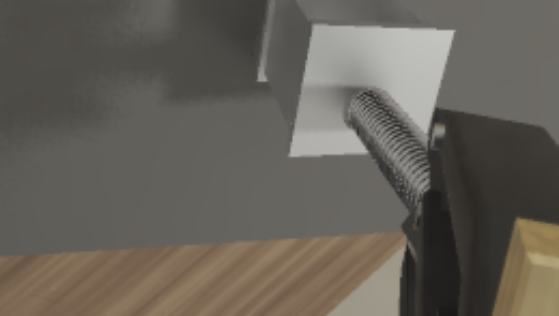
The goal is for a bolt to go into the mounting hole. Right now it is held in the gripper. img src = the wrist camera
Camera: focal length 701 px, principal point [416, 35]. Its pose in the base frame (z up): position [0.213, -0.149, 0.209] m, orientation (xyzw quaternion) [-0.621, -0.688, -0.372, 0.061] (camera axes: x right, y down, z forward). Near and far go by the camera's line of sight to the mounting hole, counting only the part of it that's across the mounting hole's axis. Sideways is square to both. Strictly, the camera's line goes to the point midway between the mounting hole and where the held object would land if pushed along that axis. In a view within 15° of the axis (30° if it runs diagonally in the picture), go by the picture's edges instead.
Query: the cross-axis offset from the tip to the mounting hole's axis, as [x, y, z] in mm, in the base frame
[0.8, -0.3, -0.1]
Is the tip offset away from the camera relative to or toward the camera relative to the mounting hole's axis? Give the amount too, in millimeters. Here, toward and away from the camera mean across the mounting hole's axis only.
0.4 mm toward
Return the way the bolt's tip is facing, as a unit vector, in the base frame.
[0.16, 0.25, -0.95]
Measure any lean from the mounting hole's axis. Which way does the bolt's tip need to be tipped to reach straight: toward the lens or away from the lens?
Toward the lens, by 10.0°.
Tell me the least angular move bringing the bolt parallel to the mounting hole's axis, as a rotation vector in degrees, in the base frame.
[-4, 9, 2]
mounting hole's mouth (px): [367, 110]
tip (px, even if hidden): [371, 110]
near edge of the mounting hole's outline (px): [356, 92]
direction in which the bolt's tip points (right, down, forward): [-0.35, -0.28, 0.89]
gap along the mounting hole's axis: 1.9 mm
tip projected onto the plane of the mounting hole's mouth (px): [369, 107]
